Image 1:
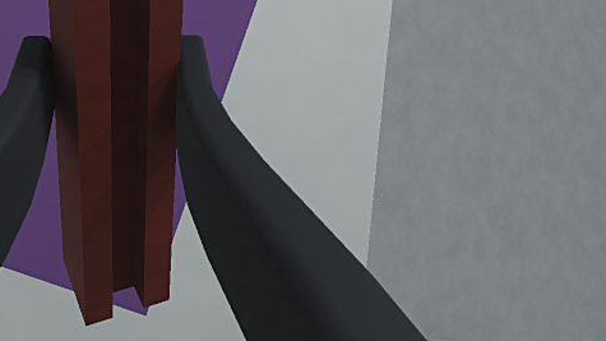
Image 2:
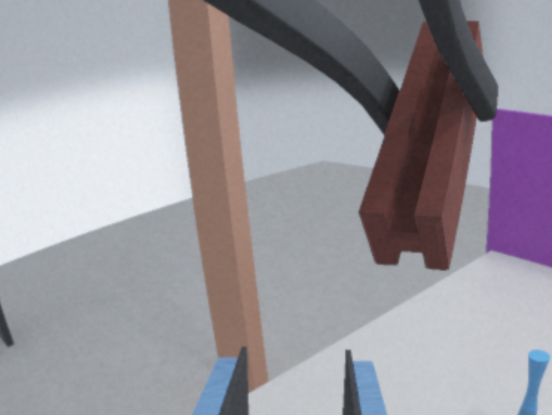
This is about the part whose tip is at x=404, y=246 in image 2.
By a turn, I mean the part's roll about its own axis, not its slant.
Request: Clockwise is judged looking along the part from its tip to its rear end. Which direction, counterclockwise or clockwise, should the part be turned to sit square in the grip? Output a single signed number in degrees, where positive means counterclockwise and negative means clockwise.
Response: 20
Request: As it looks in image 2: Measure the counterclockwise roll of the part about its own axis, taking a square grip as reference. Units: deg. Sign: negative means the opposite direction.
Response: -20
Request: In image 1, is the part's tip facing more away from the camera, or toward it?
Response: Away
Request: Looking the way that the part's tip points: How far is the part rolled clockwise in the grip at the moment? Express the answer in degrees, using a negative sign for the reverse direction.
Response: -20
